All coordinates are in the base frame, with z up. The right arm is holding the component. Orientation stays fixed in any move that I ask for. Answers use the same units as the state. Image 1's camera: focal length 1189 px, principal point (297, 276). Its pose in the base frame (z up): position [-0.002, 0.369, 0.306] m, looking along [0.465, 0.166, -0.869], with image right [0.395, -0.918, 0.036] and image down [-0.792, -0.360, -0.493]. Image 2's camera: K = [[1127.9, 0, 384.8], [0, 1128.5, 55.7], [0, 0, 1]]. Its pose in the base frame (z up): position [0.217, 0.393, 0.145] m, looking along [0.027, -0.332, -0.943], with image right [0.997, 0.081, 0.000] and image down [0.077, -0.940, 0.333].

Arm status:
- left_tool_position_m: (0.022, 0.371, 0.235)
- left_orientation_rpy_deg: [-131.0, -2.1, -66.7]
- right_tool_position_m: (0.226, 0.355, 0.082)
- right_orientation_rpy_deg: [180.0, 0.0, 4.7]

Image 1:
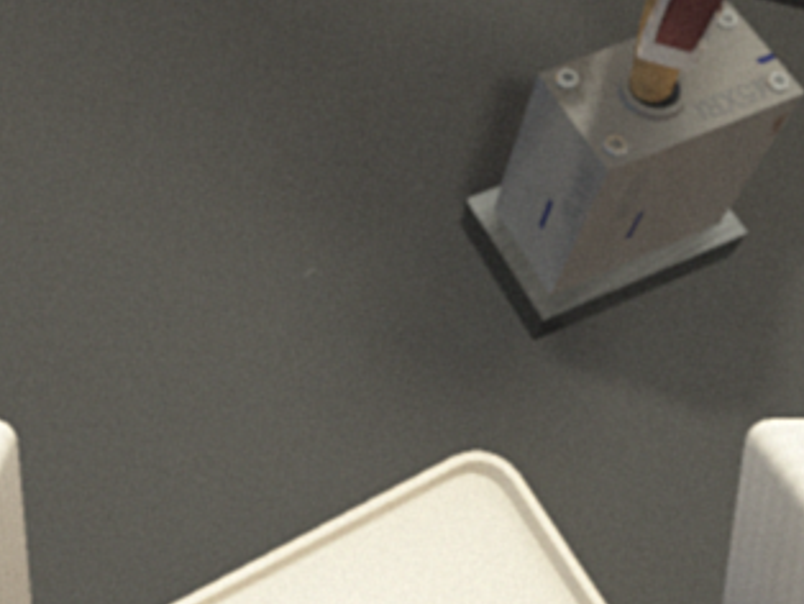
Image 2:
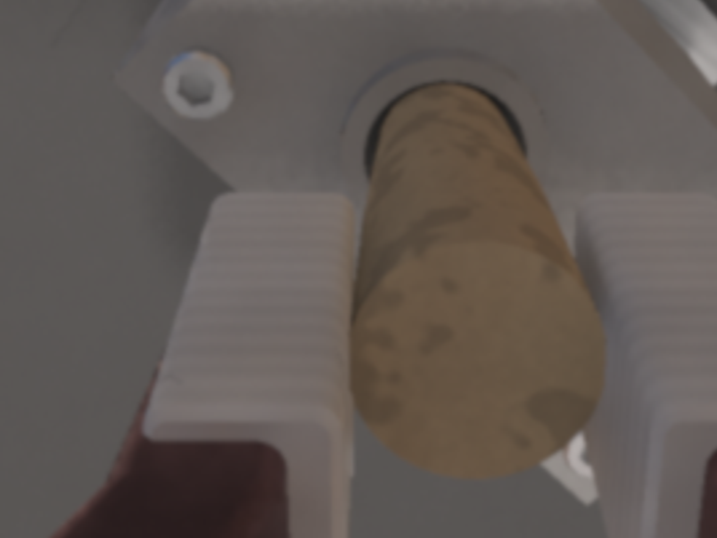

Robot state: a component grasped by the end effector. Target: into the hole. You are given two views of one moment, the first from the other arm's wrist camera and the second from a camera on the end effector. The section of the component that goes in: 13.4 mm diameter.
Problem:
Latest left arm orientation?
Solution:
[-131.0, -2.1, -66.7]
